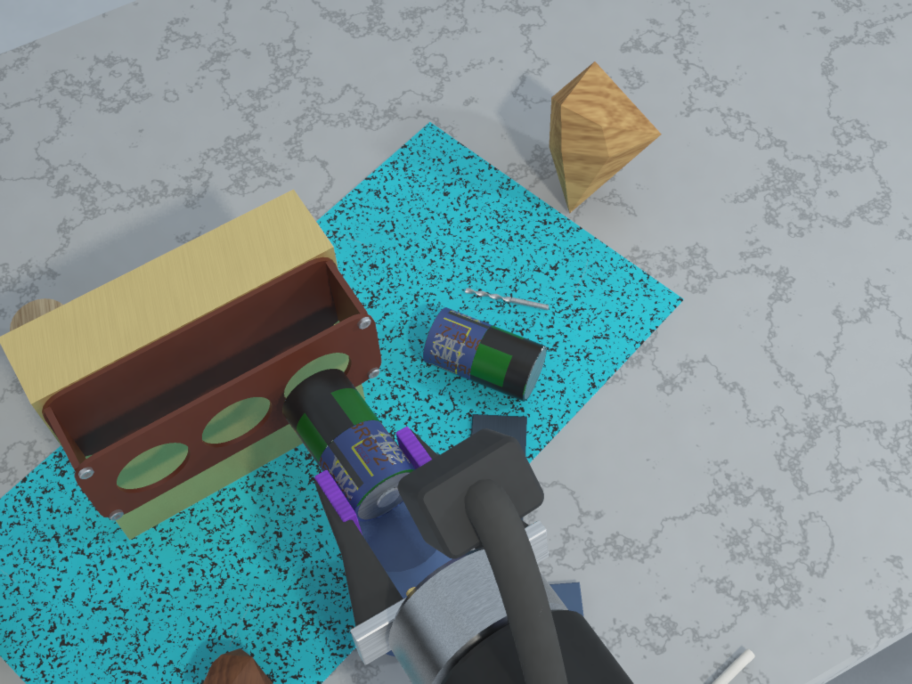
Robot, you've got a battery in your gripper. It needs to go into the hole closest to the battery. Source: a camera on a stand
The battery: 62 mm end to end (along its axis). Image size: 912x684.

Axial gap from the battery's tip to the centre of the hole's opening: 5.9 mm
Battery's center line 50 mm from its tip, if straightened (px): (369, 481)
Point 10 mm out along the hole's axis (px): (328, 395)
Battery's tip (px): (314, 394)
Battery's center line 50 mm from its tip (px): (373, 477)
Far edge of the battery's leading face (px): (323, 408)

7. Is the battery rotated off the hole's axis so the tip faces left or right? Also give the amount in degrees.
Left, 3°
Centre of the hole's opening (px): (318, 378)
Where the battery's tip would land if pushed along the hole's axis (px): (307, 384)
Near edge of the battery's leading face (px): (304, 379)
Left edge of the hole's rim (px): (285, 399)
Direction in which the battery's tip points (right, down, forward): [-0.56, -0.70, 0.44]
